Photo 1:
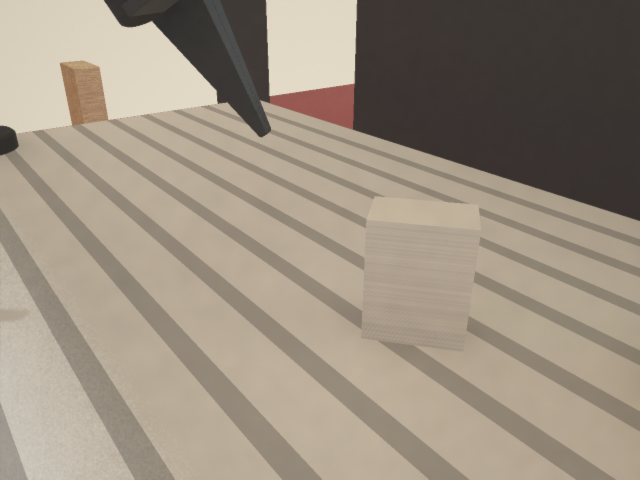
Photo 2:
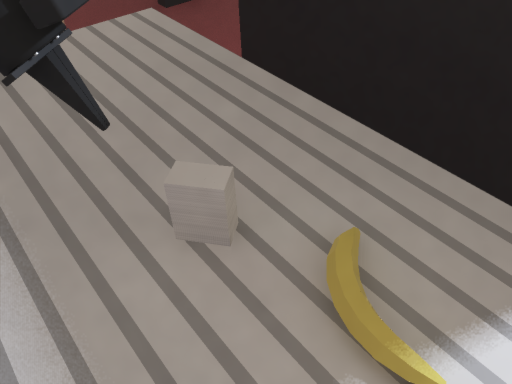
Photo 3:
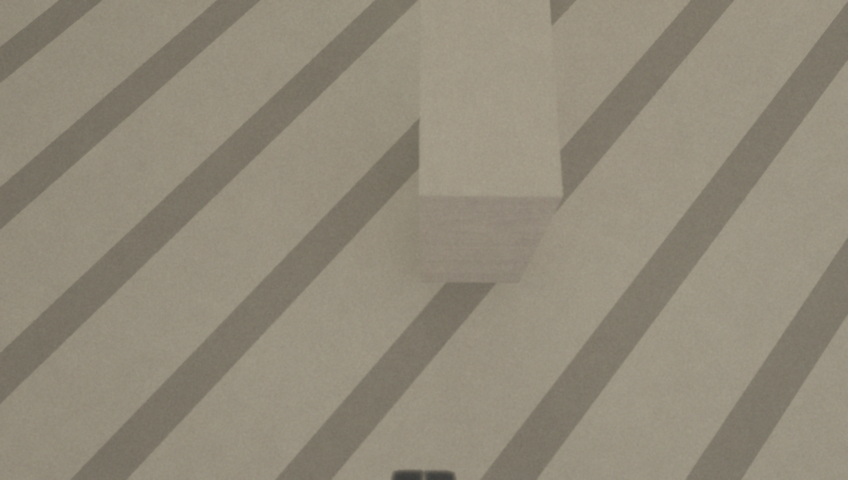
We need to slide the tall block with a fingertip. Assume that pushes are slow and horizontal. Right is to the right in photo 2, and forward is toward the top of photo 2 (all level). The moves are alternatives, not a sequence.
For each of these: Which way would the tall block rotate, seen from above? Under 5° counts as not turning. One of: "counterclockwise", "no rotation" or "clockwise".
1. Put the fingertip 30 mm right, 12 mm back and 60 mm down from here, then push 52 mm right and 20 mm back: no rotation
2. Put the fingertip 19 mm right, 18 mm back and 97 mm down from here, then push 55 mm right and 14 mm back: no rotation
